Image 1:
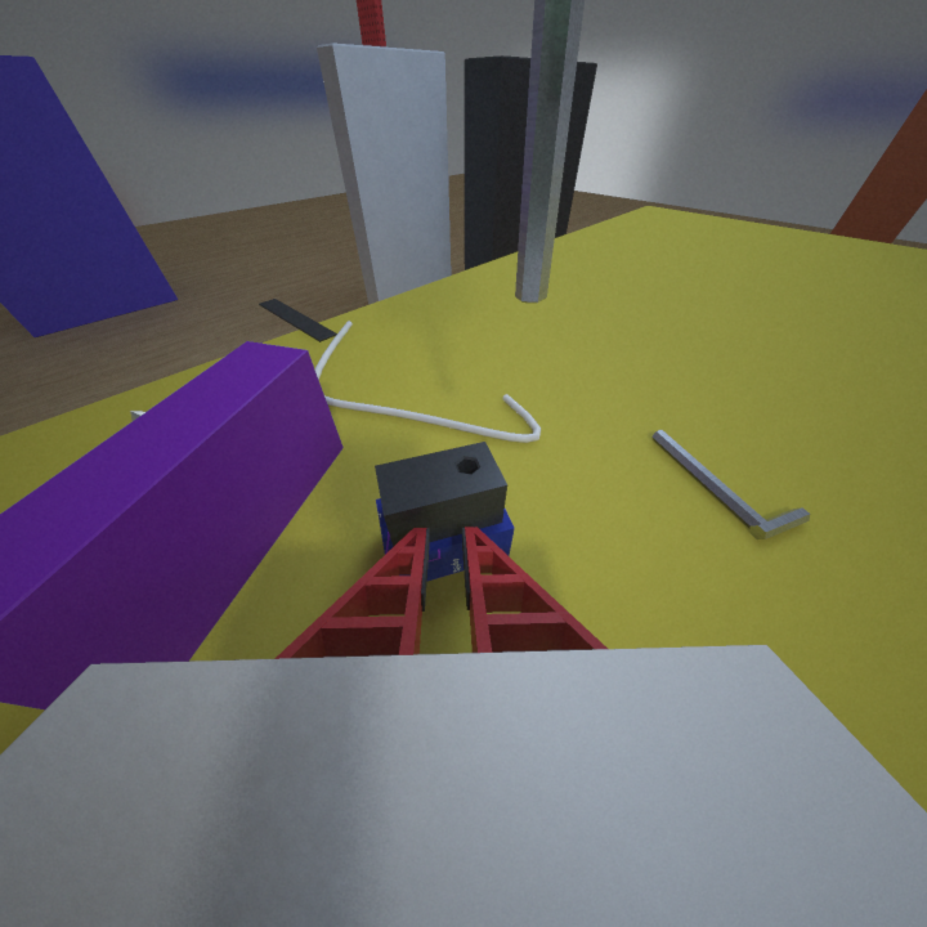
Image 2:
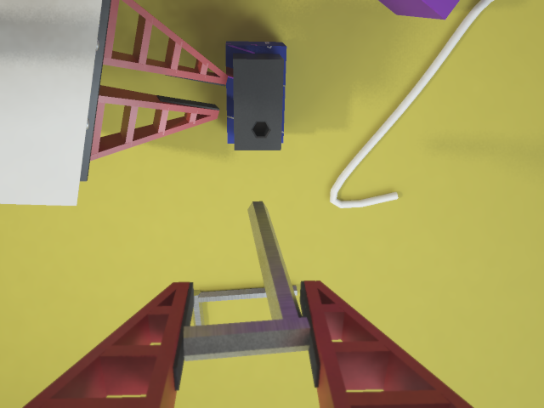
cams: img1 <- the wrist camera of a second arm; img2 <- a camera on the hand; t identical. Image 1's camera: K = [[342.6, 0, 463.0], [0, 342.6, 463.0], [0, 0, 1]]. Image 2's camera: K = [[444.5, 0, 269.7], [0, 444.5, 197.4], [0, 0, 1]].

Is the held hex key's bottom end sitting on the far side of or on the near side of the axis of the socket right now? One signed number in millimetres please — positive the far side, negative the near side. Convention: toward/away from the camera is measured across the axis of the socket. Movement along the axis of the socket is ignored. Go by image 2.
14.3

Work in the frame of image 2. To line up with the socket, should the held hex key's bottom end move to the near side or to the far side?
near side

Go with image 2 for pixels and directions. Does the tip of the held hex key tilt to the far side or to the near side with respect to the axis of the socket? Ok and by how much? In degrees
0°

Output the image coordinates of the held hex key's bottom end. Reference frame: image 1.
(530, 298)

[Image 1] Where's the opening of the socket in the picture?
(467, 465)

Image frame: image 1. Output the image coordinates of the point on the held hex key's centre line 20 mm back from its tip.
(539, 202)

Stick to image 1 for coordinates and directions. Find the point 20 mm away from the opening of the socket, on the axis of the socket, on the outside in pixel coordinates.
(467, 426)

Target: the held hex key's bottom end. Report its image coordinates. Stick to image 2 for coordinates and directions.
(257, 208)

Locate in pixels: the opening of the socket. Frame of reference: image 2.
(261, 129)

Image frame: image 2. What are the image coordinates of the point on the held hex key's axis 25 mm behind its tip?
(265, 238)

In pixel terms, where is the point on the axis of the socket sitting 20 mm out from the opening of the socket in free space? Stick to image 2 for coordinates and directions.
(263, 140)

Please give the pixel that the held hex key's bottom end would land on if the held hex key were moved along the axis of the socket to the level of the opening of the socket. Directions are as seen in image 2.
(251, 157)

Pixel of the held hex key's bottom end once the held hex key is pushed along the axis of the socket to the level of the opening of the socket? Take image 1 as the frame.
(508, 465)

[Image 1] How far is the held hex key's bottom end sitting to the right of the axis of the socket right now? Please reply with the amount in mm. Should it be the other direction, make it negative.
15.9
